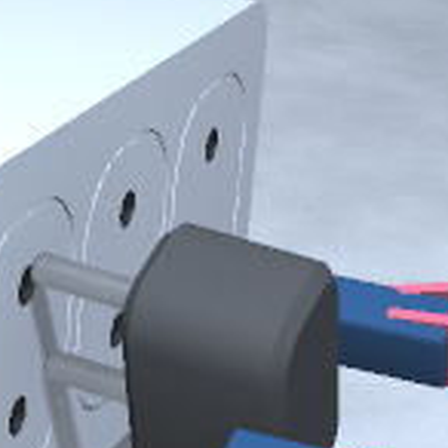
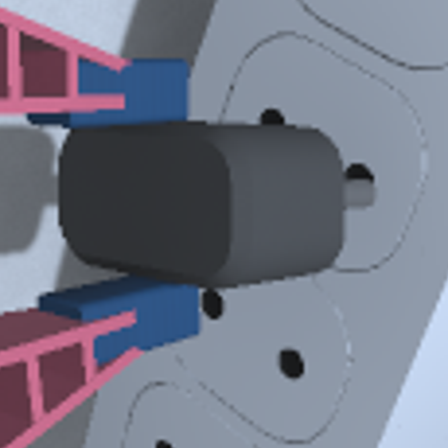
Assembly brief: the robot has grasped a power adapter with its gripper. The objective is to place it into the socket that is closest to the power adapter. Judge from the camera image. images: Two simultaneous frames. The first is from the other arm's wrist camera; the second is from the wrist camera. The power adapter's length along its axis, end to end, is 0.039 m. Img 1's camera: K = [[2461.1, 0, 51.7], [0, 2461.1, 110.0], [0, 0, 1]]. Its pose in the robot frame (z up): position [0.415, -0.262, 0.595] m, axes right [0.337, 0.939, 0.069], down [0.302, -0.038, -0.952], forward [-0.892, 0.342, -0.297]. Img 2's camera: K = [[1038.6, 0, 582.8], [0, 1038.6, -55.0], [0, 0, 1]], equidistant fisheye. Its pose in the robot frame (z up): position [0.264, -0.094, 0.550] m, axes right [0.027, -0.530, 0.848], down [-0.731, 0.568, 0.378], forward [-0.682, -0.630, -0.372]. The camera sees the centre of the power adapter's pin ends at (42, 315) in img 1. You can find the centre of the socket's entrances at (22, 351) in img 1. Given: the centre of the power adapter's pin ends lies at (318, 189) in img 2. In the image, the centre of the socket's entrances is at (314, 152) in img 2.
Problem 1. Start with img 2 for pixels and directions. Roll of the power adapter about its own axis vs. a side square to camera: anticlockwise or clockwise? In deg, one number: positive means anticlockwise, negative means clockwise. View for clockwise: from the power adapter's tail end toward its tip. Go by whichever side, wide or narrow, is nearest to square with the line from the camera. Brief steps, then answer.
Across its tip, its midline runs from (318, 202) to (318, 176)
Square to the camera, that would run from (320, 202) to (317, 176)
So it's rolled about 7° clockwise
Answer: -7
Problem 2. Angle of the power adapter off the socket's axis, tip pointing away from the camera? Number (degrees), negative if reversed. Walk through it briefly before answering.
If it were straight, the power adapter would be seen about 37° from end-on
It's seen about 38° from end-on
Its tail end leans 38 - 37 = 1° further from the camera, so its tip points nearer to the camera
Answer: -1
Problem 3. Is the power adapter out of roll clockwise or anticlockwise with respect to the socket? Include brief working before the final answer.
Across its tip, its midline runs from (318, 202) to (318, 176)
Matched to the socket, that would run from (314, 200) to (323, 178)
So it's rolled about 26° anticlockwise
Answer: anticlockwise
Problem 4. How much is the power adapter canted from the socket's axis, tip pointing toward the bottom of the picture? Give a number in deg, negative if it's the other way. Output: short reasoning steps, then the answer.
Tip at (318, 189)
30 mm back along its center line: (186, 197)
If it were straight, that would be at (192, 212)
The difference has a component of 15.7 px toward the top of the picture
At about 7.3 px/mm, that's 15.7 / 7.3 = 2.2 mm
Its tail end leans asin(2.2 / 30) = 4° that way, so its tip points toward the bottom of the picture
Answer: 4
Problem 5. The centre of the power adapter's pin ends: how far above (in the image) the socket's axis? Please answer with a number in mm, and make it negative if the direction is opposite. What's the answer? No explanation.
-6.0
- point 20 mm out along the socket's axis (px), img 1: (161, 384)
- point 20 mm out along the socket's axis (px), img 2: (233, 163)
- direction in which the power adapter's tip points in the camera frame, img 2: [0.40, 0.15, 0.91]
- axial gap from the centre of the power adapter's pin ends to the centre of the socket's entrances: 0.6 mm
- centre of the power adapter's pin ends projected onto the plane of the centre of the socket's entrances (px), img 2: (321, 189)
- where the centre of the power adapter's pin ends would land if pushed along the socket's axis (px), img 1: (38, 314)
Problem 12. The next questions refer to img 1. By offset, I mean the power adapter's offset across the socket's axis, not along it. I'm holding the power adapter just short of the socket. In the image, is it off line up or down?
up
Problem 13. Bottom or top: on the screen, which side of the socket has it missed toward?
top
